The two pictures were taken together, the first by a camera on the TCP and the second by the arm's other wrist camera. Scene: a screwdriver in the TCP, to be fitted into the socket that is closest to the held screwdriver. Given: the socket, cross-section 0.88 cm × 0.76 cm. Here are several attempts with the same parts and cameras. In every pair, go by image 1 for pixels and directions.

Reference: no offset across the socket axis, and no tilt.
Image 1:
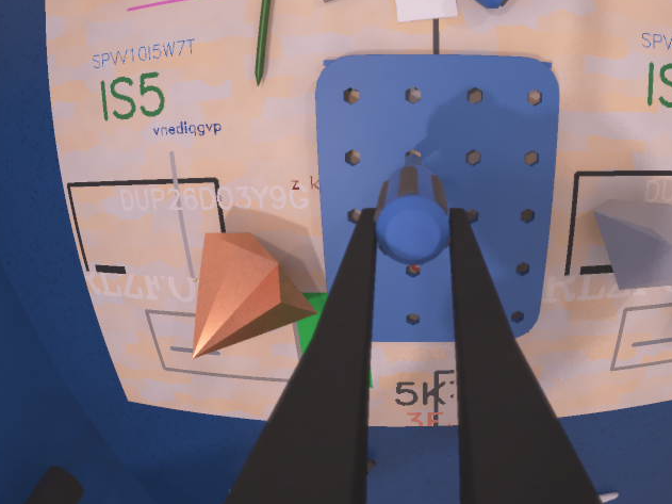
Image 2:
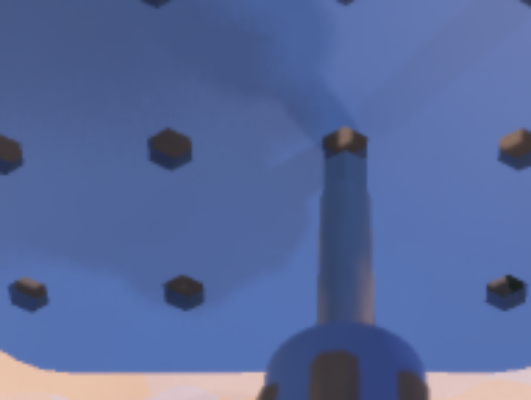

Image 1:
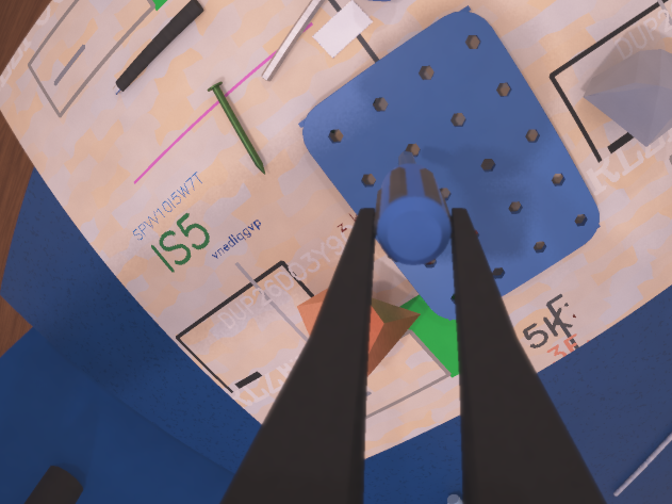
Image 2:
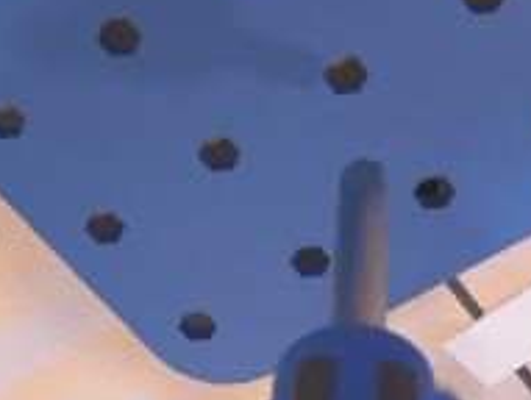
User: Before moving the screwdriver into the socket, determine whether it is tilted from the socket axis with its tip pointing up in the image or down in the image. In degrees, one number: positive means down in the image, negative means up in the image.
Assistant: 0
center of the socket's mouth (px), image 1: [412, 150]
